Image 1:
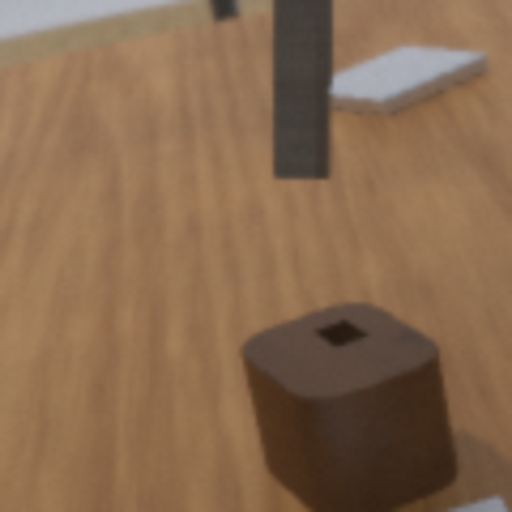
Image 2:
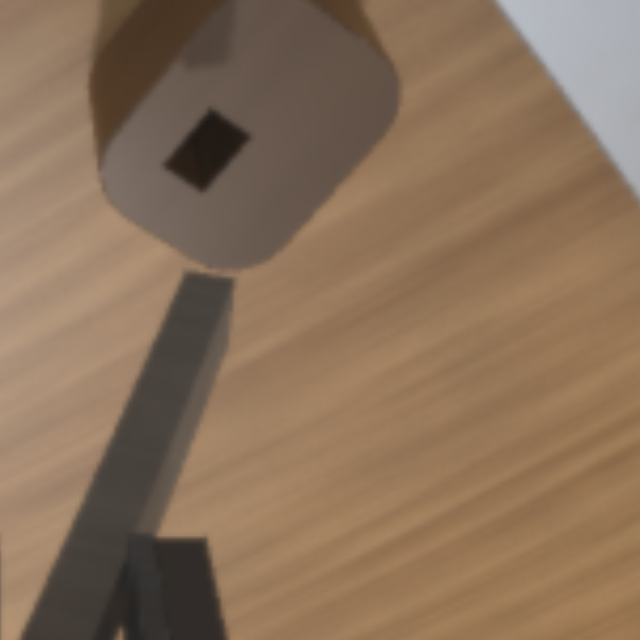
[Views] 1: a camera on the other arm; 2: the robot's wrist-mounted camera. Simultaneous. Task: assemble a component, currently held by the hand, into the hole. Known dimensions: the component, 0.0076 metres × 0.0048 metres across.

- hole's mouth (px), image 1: (341, 333)
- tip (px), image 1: (302, 178)
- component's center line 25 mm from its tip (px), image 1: (302, 16)
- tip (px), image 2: (207, 306)
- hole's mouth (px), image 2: (206, 151)
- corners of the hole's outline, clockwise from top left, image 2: (210, 107), (252, 136), (203, 193), (161, 166)
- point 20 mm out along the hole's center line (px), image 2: (231, 248)
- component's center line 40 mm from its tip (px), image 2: (95, 580)
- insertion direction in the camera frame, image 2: [0.01, -0.55, 0.84]
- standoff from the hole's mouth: 25 mm
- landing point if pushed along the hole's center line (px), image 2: (180, 178)
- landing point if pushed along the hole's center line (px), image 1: (330, 325)
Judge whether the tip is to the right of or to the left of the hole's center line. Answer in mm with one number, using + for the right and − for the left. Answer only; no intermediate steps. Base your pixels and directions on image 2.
-3
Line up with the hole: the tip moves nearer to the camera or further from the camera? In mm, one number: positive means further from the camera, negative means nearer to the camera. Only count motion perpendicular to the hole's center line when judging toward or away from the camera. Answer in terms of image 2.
-3
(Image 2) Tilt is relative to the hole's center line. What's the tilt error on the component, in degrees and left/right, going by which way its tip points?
17.9° right
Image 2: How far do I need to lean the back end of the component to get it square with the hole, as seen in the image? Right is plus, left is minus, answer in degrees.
17.9°
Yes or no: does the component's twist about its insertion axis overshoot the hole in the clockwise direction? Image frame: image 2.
No
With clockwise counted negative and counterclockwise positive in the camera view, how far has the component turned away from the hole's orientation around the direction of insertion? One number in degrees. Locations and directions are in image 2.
+34.7°
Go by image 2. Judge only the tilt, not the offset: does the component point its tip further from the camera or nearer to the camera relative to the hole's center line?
further
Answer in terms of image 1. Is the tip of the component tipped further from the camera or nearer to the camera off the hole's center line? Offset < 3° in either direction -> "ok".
nearer
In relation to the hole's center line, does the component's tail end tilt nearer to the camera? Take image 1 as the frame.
no
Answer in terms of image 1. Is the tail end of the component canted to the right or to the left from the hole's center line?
right
